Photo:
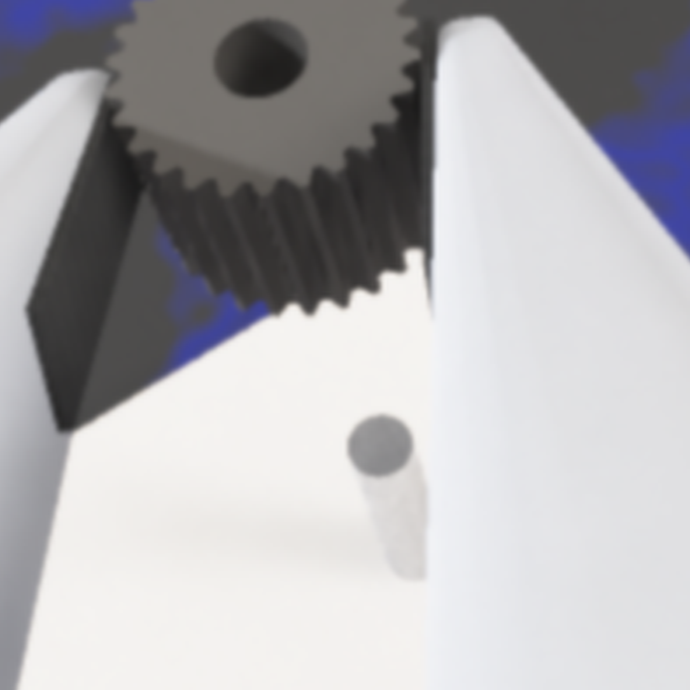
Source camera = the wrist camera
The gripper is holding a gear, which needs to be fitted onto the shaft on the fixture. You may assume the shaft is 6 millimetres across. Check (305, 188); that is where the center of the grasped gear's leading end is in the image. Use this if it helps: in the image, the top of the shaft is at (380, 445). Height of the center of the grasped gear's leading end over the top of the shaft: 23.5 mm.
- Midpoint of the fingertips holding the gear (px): (283, 92)
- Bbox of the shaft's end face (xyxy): [346, 413, 413, 477]
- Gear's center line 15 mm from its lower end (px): (271, 87)
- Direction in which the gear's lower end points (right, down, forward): [0.12, 0.54, 0.83]
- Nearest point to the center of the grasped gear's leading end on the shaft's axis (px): (336, 317)
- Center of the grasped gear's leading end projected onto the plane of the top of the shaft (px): (350, 325)
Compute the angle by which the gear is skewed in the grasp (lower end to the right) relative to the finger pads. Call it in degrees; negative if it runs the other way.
0
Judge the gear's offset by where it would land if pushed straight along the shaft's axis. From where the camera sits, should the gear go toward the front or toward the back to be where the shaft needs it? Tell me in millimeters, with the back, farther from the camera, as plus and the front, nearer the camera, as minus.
-12.2 mm
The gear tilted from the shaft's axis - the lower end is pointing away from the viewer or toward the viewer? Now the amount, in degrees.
Away, 2 degrees
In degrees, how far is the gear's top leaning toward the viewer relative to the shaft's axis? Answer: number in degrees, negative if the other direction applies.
+2
